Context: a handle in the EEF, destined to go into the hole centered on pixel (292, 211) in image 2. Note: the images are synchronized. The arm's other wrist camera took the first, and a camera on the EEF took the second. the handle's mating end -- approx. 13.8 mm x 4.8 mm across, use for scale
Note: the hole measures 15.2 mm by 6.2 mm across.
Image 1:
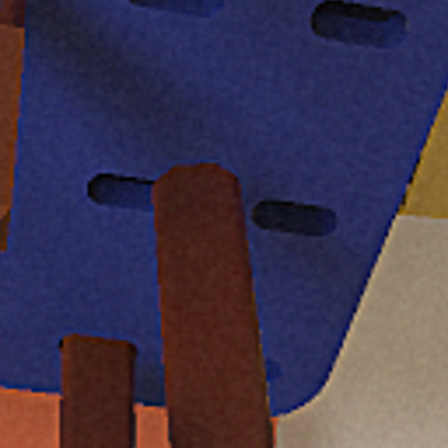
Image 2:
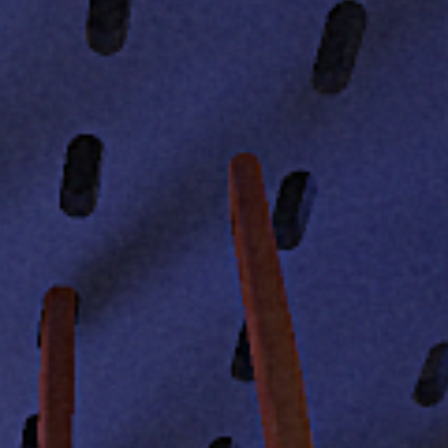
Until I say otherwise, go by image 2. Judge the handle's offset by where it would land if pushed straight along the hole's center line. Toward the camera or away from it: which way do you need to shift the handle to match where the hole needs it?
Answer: Away
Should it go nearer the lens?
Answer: No
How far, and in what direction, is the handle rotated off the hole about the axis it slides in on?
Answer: 13.5 degrees counterclockwise
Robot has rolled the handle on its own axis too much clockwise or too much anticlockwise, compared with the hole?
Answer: anticlockwise
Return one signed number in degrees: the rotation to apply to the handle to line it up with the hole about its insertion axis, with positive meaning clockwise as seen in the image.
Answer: 13.5
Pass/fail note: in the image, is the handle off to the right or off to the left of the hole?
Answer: Off to the left
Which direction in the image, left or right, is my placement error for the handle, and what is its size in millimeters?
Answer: Left, 7 mm
